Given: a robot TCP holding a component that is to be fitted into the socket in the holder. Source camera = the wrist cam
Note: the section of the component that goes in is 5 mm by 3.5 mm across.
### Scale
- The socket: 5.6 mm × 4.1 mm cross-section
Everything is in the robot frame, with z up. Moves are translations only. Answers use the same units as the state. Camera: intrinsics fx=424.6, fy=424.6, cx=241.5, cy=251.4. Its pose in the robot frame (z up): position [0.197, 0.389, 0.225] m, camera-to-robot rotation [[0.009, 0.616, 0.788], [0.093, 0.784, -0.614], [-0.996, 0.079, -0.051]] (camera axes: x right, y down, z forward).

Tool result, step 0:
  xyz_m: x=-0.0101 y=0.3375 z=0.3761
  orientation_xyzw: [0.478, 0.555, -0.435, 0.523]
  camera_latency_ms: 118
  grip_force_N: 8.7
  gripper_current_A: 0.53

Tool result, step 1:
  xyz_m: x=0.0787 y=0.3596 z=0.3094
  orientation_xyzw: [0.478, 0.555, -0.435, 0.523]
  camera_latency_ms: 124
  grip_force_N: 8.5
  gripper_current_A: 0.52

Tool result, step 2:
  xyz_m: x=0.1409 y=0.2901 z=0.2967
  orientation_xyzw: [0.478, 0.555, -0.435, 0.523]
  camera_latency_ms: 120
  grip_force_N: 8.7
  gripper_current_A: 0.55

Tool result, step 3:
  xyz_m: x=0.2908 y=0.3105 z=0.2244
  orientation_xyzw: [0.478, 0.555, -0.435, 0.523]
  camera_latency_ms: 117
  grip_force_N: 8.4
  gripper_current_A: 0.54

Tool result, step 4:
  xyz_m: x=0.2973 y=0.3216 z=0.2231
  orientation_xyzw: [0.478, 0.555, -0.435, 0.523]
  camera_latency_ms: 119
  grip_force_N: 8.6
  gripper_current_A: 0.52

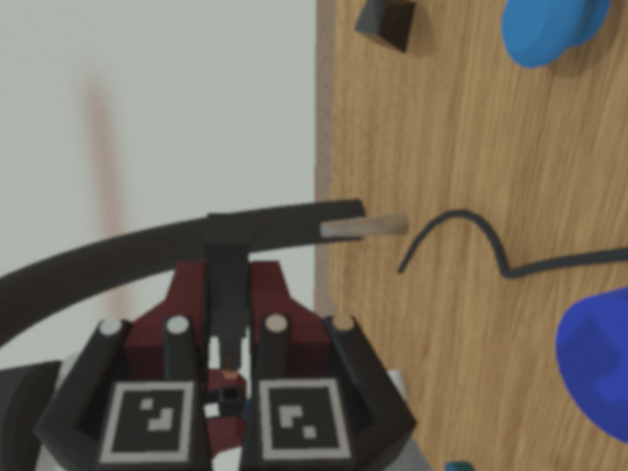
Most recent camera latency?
119 ms
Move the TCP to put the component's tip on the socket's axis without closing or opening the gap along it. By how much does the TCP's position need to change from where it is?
x=0.0001 y=0.0035 z=0.0004
